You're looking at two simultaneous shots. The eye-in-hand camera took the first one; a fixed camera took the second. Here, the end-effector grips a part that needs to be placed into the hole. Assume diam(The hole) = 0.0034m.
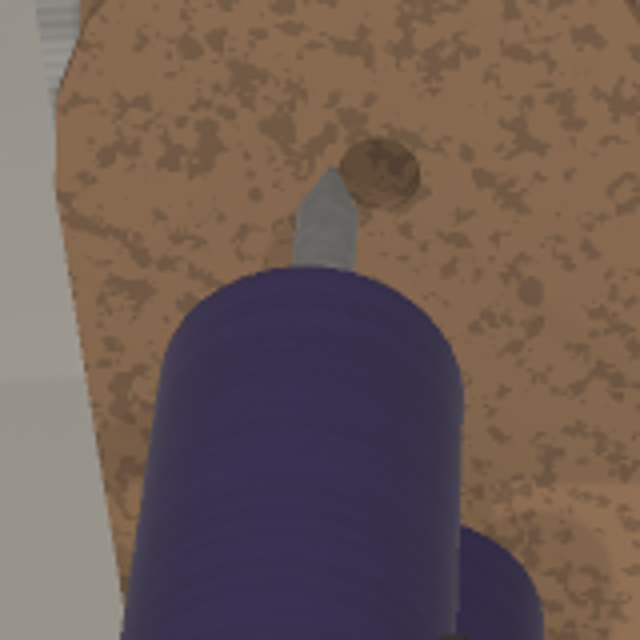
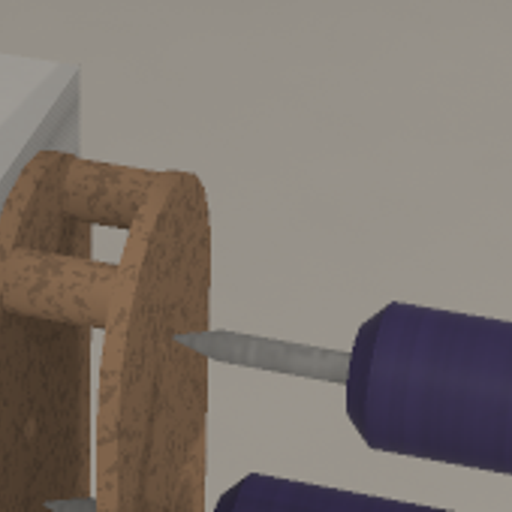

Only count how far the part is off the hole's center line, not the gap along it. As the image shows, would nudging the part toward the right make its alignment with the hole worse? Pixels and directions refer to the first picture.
No
